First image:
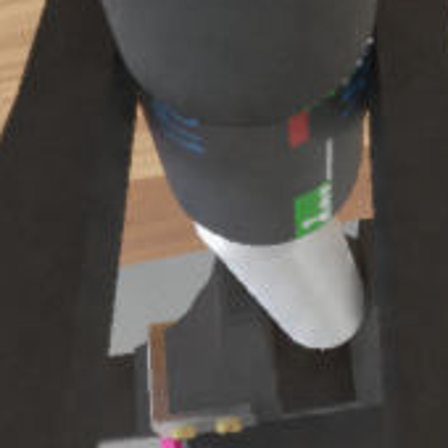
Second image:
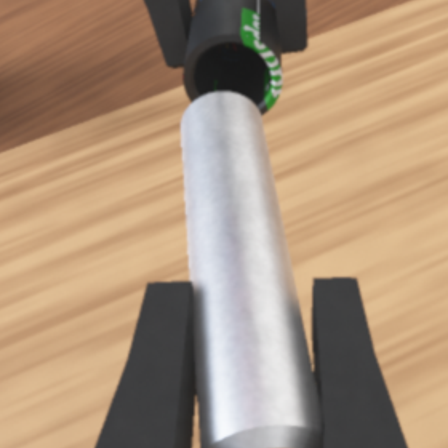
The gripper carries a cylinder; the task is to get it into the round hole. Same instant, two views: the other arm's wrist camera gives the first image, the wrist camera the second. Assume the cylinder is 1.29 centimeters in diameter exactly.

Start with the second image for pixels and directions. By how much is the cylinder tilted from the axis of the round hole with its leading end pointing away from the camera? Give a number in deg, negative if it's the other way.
-2
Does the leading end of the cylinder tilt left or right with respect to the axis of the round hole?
Left
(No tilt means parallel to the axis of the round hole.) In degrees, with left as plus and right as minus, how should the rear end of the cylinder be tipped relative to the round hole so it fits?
+7°
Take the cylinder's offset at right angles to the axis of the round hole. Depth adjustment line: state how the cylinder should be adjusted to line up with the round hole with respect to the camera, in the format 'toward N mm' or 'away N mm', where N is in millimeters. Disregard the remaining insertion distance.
toward 0.7 mm
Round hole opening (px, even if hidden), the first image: (262, 147)
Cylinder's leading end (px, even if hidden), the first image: (252, 188)
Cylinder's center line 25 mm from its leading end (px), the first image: (289, 249)
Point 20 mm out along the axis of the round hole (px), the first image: (272, 220)
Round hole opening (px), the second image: (232, 81)
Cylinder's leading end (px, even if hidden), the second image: (221, 121)
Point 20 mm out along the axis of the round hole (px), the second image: (228, 151)
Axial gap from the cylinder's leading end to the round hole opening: 11.2 mm
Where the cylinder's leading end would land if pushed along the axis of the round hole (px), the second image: (224, 84)
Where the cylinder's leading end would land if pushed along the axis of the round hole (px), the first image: (244, 144)
